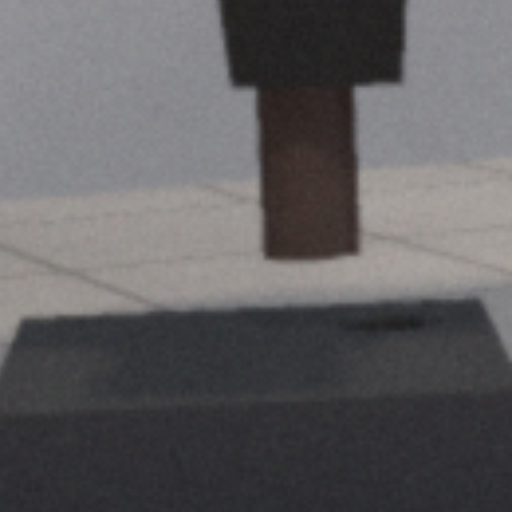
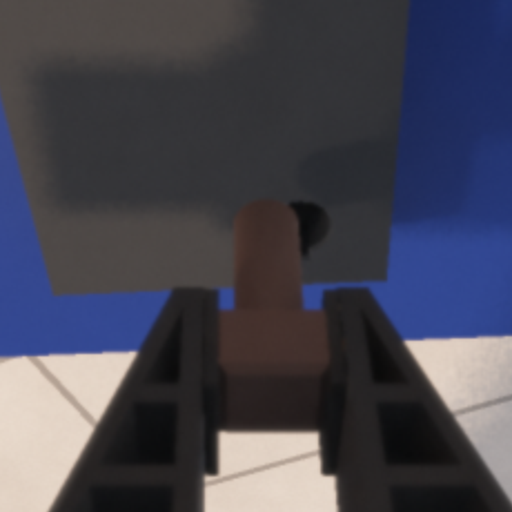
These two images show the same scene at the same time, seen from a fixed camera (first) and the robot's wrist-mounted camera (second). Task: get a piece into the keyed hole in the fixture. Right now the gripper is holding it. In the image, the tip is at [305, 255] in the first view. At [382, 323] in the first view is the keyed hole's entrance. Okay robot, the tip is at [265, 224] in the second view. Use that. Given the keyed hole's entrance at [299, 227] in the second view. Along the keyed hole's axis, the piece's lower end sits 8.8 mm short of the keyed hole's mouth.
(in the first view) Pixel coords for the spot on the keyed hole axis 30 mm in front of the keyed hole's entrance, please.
[372, 53]
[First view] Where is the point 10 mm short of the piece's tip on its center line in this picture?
[301, 163]
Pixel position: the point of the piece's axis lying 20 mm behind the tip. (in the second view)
[269, 326]
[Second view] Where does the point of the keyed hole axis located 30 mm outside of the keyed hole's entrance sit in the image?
[311, 374]
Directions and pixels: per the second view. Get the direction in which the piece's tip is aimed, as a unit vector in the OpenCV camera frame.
[0.00, -0.73, 0.68]
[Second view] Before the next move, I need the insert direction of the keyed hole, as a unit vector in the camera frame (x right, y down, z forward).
[0.00, -0.73, 0.68]
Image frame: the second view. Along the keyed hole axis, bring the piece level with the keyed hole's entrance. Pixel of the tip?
[264, 186]
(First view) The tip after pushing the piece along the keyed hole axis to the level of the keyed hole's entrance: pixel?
[308, 334]
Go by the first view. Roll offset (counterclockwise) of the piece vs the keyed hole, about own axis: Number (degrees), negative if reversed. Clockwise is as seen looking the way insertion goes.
-3
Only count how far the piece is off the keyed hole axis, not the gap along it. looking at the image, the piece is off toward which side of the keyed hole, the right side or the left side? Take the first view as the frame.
the left side
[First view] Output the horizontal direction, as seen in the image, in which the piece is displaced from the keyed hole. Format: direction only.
left
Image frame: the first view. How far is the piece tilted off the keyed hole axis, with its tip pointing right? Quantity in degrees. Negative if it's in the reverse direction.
0
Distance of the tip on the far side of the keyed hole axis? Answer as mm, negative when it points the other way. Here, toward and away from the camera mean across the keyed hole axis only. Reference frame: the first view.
-5
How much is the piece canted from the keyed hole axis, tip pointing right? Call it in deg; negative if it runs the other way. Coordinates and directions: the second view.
0
